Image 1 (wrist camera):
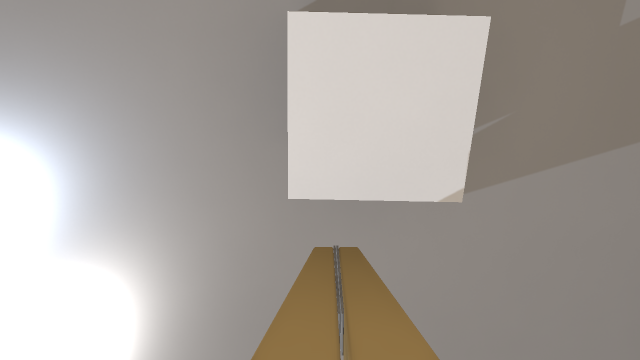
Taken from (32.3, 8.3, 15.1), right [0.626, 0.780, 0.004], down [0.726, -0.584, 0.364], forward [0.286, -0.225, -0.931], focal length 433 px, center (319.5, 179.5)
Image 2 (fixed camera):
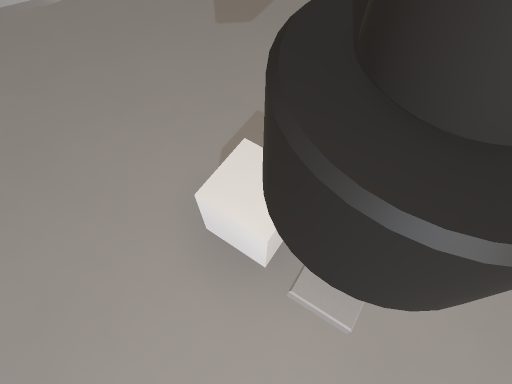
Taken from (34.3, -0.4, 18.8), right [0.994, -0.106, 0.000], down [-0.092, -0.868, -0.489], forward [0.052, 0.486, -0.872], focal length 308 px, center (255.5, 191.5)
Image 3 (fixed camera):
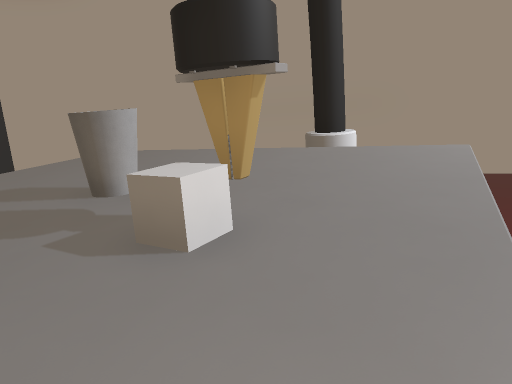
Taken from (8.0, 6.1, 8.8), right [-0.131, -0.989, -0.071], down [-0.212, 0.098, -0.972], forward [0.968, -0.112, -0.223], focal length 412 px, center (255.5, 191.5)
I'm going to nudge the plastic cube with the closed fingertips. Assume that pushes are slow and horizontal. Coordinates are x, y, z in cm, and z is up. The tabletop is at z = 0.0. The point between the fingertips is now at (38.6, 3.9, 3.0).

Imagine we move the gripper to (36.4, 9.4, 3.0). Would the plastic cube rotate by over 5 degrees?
Yes.

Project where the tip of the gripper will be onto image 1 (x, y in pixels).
(440, 105)
